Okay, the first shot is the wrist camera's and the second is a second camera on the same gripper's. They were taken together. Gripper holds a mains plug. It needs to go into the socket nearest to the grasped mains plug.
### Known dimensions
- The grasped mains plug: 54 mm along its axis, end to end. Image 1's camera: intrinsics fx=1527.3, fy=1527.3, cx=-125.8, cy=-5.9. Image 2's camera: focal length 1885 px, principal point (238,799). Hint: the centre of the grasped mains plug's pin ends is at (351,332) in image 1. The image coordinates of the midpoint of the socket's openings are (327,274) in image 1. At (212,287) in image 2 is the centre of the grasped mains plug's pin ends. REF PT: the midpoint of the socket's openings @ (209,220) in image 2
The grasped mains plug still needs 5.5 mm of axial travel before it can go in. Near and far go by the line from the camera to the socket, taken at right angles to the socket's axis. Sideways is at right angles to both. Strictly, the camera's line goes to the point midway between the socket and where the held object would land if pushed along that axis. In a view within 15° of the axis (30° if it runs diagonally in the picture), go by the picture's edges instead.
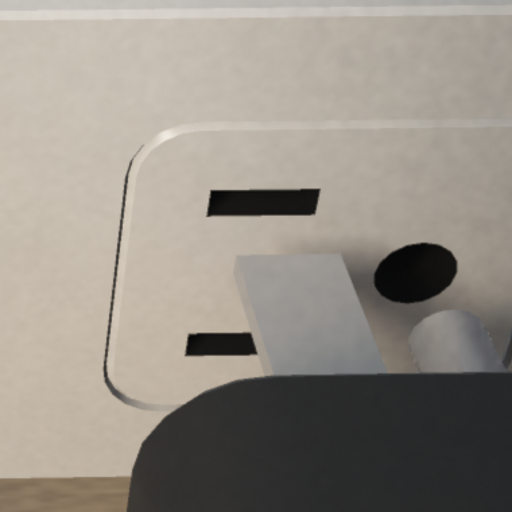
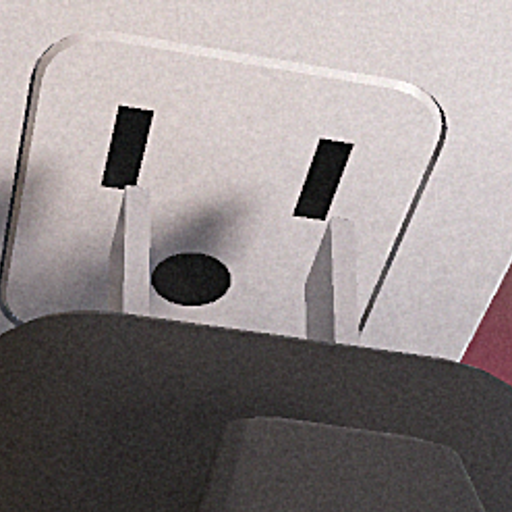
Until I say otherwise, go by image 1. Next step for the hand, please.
It's lined up and straight, so push it straight in.
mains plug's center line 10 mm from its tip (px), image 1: (399,460)
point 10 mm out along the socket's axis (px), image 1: (370,390)
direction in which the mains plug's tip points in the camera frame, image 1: [-0.02, -0.55, 0.84]
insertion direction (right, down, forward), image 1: [-0.02, -0.55, 0.84]
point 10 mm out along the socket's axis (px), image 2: (209,343)
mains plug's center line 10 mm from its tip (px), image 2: (213,414)
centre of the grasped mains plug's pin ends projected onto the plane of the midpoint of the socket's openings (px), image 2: (212,221)
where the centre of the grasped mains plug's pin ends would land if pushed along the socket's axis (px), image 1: (328,271)
